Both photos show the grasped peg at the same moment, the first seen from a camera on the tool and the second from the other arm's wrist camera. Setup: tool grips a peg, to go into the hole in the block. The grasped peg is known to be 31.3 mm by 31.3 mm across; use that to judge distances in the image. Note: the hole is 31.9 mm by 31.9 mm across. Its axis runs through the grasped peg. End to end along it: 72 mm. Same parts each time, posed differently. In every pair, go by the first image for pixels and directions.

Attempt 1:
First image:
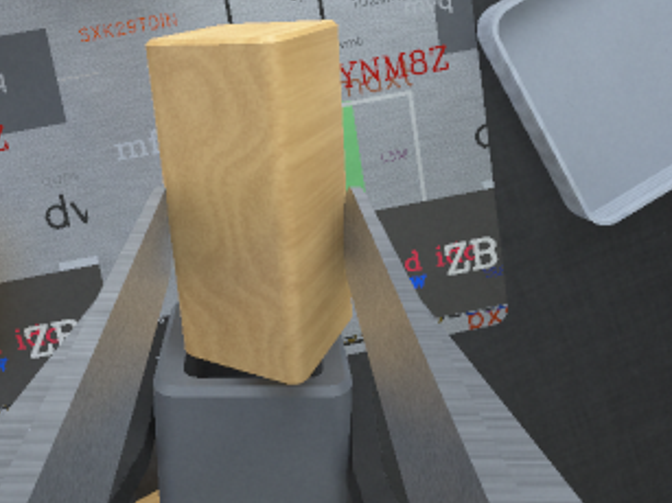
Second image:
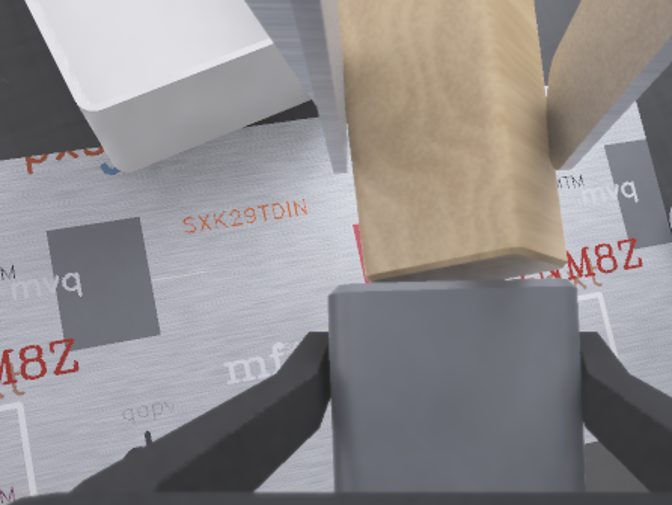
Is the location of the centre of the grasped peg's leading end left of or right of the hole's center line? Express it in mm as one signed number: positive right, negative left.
4.3

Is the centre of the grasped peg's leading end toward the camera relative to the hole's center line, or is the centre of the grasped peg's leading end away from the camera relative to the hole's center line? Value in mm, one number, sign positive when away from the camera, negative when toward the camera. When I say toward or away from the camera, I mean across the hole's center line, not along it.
-3.9

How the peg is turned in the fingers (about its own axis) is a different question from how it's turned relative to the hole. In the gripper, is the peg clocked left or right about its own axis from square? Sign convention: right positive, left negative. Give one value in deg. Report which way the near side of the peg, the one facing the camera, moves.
-30
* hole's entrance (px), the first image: (253, 336)
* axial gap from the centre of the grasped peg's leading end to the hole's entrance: 3.0 mm

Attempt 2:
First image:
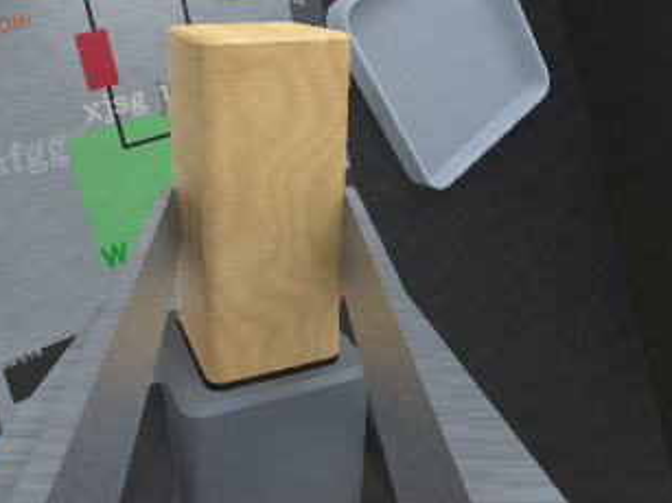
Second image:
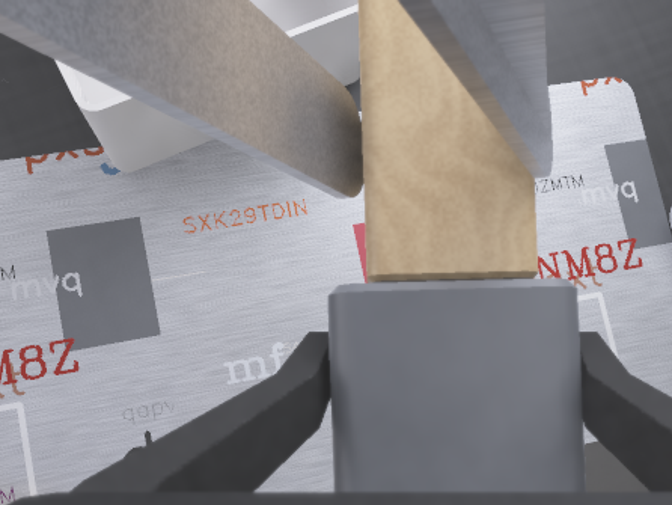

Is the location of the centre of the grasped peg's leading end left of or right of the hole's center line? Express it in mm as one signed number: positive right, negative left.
0.1

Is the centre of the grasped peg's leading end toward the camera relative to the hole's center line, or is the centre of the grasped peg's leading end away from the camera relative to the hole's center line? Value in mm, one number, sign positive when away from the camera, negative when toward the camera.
0.0

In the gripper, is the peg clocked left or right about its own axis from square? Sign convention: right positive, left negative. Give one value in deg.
21
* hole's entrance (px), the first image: (253, 337)
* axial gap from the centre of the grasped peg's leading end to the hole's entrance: 0.8 mm

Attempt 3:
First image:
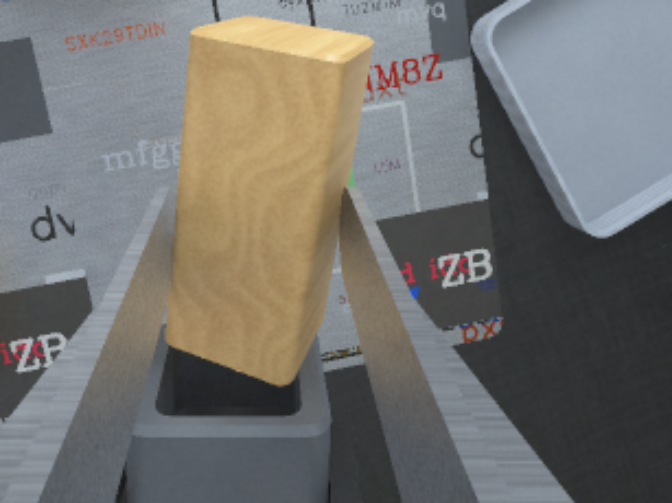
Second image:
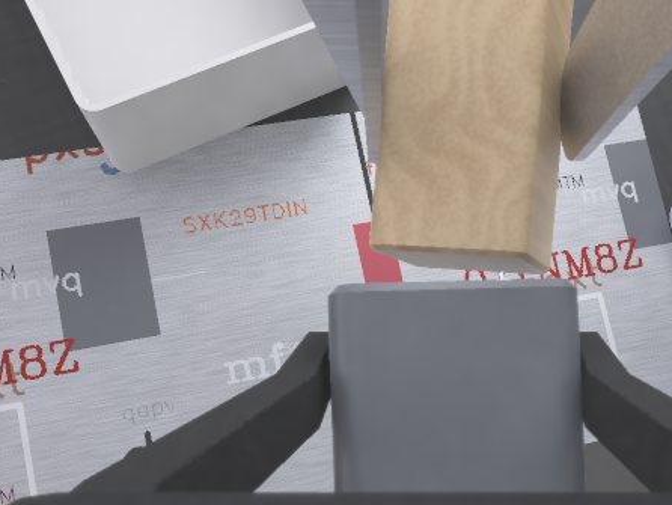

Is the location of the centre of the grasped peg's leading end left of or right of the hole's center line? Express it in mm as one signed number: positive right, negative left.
4.2

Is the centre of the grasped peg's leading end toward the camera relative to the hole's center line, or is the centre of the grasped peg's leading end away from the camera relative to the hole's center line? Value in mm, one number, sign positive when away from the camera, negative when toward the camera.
5.5

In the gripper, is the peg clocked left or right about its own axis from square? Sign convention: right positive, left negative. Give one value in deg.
-21
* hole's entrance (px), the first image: (230, 368)
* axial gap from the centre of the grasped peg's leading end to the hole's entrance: 6.9 mm
